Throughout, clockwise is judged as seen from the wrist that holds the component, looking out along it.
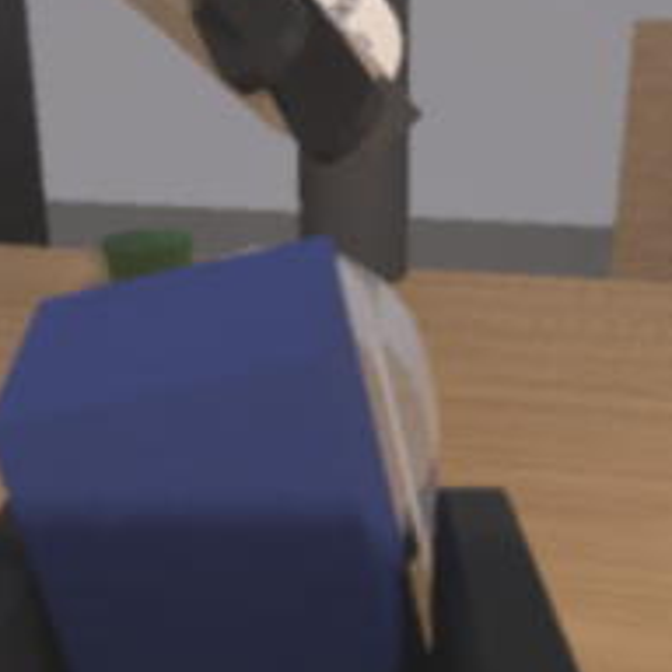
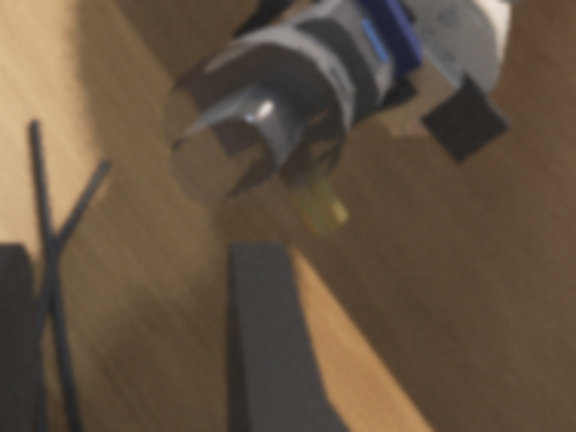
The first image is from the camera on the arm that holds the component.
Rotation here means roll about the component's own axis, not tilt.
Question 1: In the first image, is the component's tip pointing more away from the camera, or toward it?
Away

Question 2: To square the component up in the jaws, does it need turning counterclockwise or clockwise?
Clockwise

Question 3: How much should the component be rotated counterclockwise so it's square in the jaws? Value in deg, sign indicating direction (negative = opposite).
-13

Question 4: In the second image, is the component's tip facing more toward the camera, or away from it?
Toward
